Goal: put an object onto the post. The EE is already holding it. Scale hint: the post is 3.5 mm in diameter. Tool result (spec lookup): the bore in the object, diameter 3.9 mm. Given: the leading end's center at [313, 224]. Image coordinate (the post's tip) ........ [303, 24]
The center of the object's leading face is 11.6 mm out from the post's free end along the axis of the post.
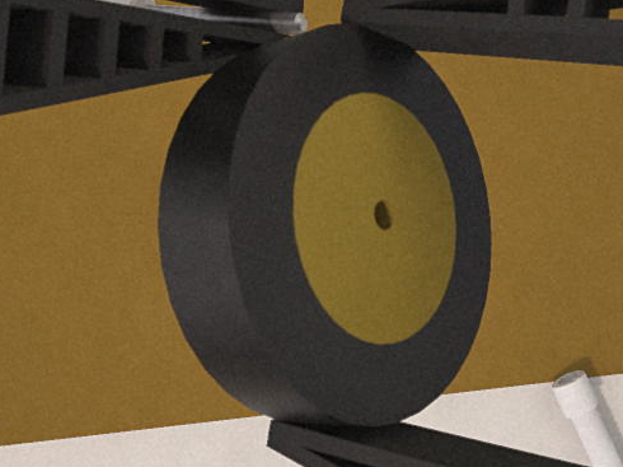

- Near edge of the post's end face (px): [300, 23]
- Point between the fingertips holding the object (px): [332, 217]
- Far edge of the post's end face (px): [307, 25]
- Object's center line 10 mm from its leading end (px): [367, 217]
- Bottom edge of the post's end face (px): [303, 30]
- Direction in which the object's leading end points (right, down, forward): [-0.81, 0.18, 0.55]
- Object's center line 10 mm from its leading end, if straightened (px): [378, 235]
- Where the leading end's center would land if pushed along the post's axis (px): [242, 213]

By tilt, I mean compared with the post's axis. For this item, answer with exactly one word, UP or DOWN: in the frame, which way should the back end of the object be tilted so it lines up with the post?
DOWN

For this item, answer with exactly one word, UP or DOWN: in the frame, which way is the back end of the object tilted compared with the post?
UP

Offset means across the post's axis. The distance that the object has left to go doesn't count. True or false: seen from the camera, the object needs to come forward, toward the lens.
False

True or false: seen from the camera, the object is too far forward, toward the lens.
True

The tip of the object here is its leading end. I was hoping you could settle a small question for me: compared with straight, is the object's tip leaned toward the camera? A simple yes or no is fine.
No
